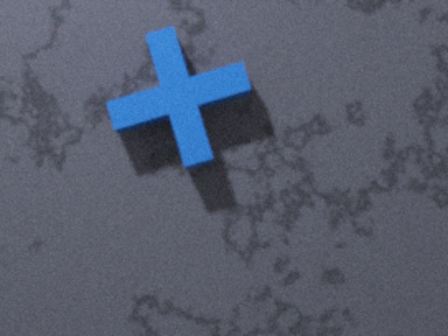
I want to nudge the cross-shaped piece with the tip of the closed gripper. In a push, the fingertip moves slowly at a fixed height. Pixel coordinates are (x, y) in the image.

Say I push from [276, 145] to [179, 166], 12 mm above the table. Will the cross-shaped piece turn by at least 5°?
Yes
